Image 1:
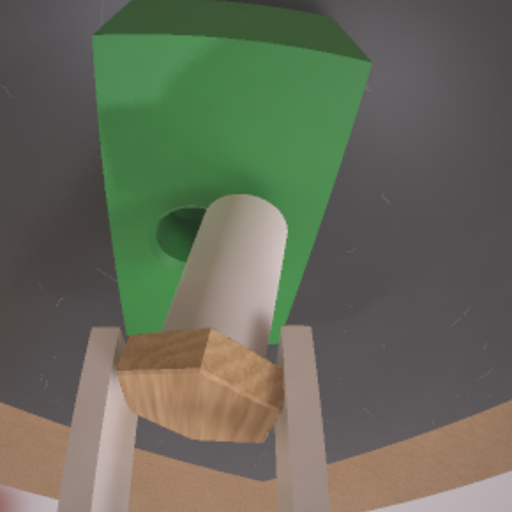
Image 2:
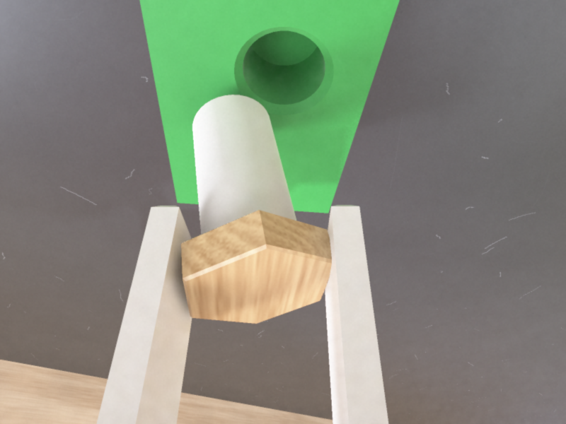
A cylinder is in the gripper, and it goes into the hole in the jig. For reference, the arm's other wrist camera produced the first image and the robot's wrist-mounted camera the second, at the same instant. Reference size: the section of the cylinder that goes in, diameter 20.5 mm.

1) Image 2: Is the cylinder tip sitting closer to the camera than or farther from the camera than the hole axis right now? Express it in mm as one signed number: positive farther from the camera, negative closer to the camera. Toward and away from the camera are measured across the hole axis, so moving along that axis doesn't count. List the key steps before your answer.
Image 2: leading end at (231, 122), hole at (283, 75)
Image 1: leading end at (246, 222), hole at (193, 241)
Let g be the gap along the axis, d the offset away from image 2's camera, and s the offset to the right in image 2
s ≈ -12.7 mm
In image 2 it looks 12.1 mm out along the axis: 0.56 g + 0.83 d + 0.09 s = 12.1
In image 1 it looks -6.0 mm out along the axis: 0.69 g - 0.73 d + 0.01 s = -6.0
Solving: g = 4.9 mm, d = 12.7 mm
So: 12.7

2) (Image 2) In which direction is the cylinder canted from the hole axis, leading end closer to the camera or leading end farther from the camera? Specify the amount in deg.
2° farther

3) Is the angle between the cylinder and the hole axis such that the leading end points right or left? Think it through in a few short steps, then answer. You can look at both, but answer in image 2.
Leading end at (231, 122)
50 mm back along its center line: (260, 290)
If it were straight, that would be at (209, 295)
The difference has a component of 50.6 px right
At about 5.23 px/mm, that's 50.6 / 5.23 = 9.7 mm
Its tail end leans asin(9.7 / 50) = 11° that way, so its leading end points left
So: left
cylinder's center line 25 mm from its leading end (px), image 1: (225, 300)
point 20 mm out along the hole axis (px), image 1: (188, 298)
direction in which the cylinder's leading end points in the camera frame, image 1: [0.20, -0.81, 0.54]
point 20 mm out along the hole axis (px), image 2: (283, 128)
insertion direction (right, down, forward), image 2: [0.01, -0.80, 0.59]
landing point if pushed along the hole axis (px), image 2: (233, 110)
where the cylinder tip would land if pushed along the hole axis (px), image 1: (246, 210)

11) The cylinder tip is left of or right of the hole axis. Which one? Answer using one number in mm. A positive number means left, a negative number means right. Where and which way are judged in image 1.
-13.5
